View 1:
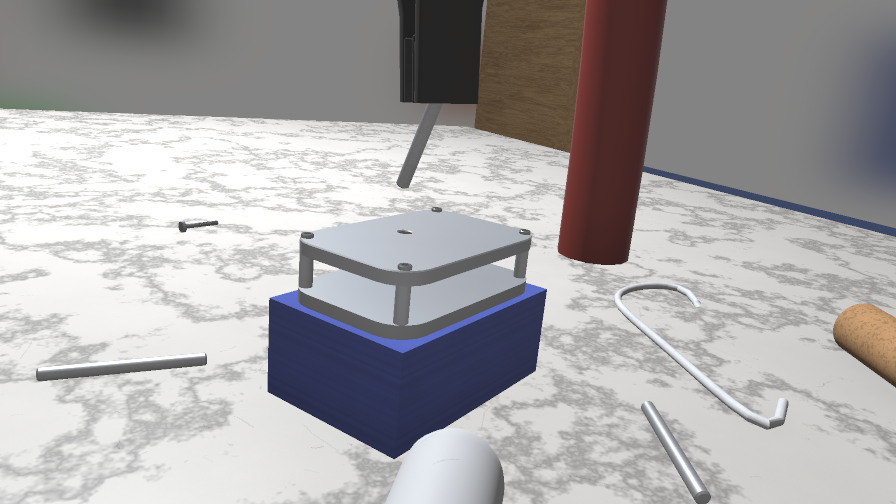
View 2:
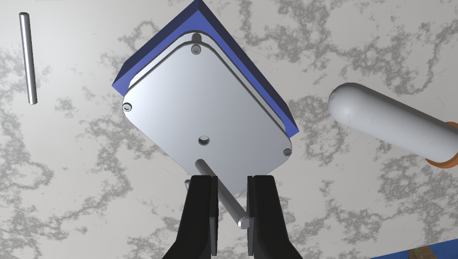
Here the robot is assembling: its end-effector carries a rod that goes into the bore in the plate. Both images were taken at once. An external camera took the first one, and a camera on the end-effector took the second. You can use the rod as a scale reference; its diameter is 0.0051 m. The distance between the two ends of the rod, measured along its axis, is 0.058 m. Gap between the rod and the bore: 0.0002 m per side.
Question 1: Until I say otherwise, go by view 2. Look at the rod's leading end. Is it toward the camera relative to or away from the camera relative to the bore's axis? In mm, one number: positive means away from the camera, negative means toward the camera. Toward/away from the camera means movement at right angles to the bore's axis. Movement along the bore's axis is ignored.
2
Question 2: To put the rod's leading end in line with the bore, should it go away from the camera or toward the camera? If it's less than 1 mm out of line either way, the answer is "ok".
Toward
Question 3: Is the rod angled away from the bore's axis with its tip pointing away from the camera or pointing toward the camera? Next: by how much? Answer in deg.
Away, 14°
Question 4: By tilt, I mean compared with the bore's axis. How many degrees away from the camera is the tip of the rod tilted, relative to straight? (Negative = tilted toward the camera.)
14°
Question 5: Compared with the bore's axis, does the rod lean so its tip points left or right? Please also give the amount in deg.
Left, 16°
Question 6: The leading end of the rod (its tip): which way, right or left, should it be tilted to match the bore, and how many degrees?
Right, 16°
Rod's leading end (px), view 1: (401, 185)
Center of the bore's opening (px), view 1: (405, 231)
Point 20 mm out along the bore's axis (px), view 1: (409, 180)
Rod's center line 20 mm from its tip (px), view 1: (420, 139)
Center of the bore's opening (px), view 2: (204, 140)
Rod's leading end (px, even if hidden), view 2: (199, 163)
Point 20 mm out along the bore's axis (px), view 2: (204, 163)
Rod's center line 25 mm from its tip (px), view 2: (215, 184)
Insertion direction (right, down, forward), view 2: [-0.07, -0.51, 0.86]
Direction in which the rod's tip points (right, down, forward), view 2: [-0.36, -0.28, 0.89]
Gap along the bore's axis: 17 mm
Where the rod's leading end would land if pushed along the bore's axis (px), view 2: (199, 144)
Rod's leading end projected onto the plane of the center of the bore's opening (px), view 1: (398, 230)
